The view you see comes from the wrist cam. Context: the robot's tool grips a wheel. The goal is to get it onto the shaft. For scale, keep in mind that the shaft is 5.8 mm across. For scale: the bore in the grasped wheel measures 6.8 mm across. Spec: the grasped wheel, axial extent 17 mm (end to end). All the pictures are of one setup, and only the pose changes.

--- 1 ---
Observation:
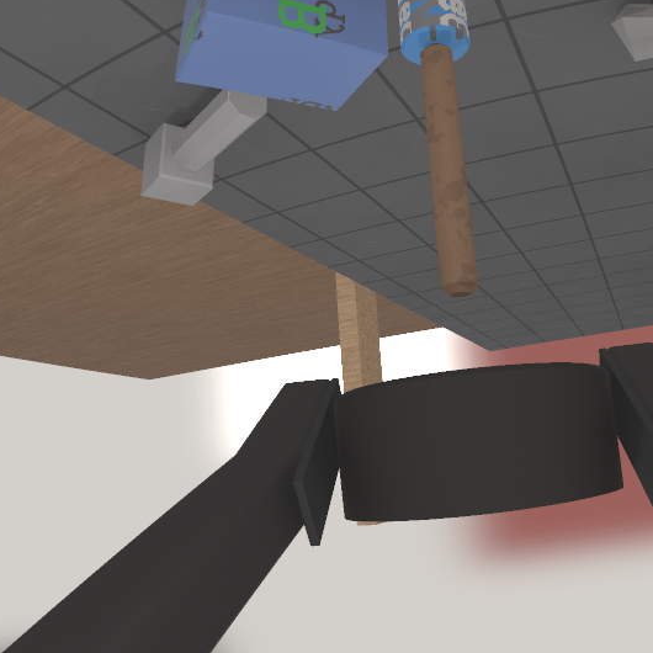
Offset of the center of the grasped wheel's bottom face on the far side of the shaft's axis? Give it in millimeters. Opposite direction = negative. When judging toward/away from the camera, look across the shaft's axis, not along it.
0
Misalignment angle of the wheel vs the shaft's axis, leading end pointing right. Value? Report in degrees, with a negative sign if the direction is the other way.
0
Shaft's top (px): (460, 294)
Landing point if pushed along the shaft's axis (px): (460, 294)
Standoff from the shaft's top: 14 mm

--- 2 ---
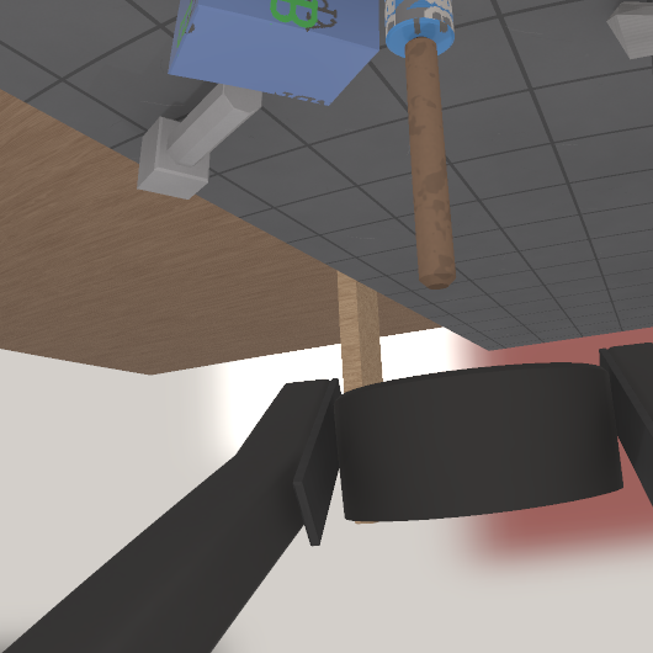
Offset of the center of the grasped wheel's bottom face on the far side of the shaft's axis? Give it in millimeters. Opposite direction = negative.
1
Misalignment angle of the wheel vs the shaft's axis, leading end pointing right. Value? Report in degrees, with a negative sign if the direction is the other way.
-1
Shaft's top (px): (438, 286)
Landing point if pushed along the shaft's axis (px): (461, 285)
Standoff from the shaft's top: 16 mm

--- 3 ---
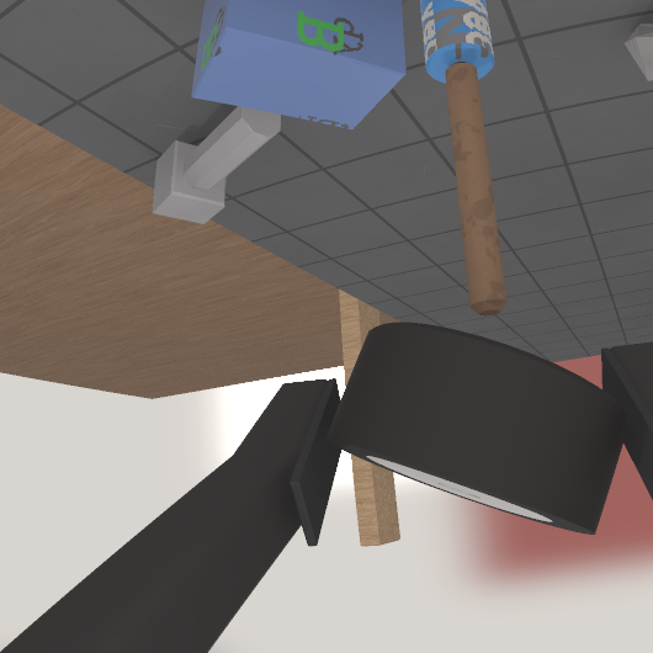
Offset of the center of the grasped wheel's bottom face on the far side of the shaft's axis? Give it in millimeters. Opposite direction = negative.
0
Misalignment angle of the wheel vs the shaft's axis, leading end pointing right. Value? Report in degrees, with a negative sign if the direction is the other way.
25
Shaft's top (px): (489, 312)
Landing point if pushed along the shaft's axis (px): (489, 312)
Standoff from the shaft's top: 11 mm

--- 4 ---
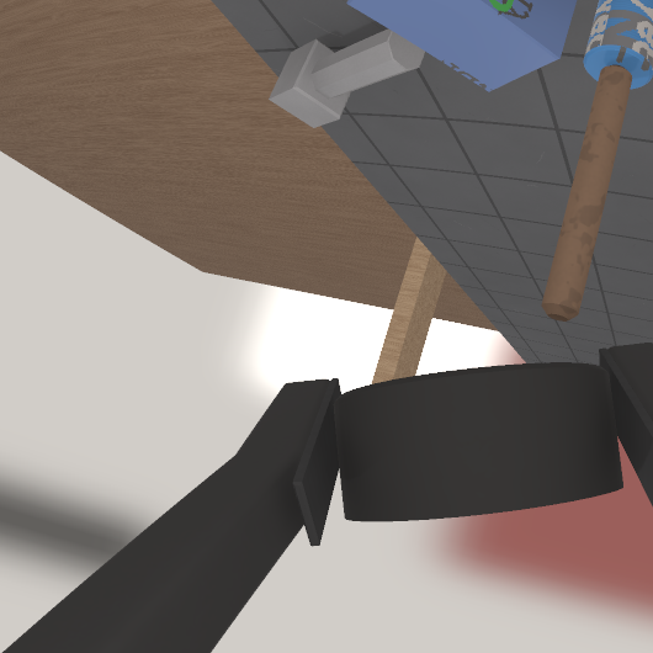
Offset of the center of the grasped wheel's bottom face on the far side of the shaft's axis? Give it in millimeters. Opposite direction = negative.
3
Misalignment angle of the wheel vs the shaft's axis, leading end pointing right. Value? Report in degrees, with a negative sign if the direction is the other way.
-22
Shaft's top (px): (557, 317)
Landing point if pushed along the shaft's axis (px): (493, 305)
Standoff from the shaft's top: 13 mm

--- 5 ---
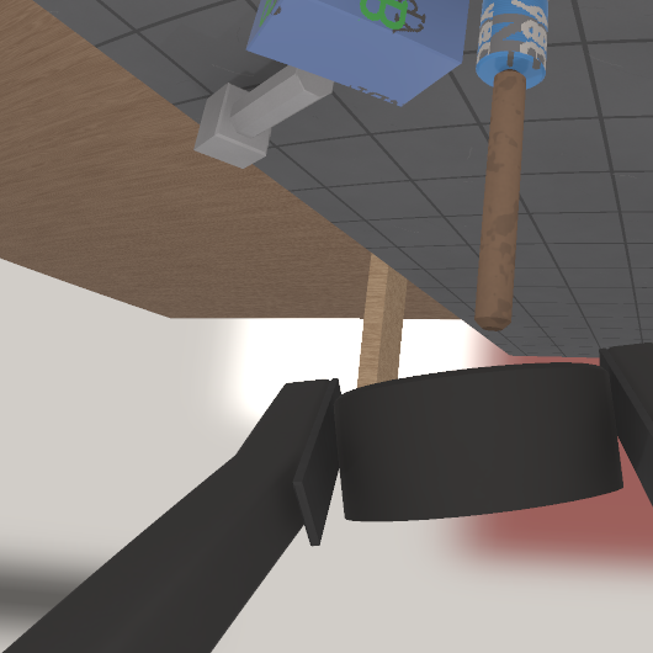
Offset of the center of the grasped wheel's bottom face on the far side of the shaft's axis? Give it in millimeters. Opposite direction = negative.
-1
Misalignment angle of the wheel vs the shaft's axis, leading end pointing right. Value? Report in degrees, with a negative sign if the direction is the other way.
-11
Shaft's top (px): (492, 328)
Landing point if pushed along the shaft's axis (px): (475, 325)
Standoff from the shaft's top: 9 mm

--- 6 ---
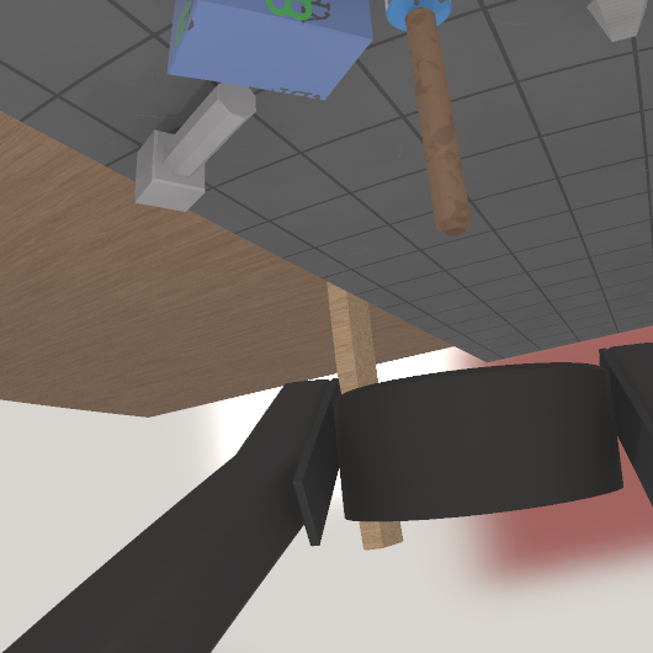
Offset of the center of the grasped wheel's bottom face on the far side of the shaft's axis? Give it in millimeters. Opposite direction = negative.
1
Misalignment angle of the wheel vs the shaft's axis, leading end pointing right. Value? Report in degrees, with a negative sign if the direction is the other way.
3
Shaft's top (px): (455, 231)
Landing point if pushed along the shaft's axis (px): (445, 235)
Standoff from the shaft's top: 25 mm

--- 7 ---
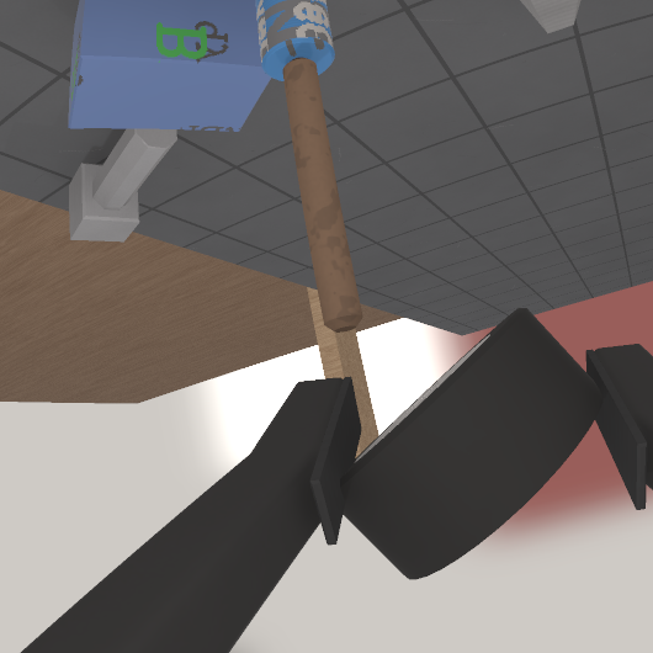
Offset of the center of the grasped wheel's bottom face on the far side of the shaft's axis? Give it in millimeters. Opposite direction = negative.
6
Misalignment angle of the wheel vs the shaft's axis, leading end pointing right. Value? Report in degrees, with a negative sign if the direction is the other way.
-30
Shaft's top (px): (345, 329)
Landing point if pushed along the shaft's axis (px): (404, 323)
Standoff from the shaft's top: 12 mm
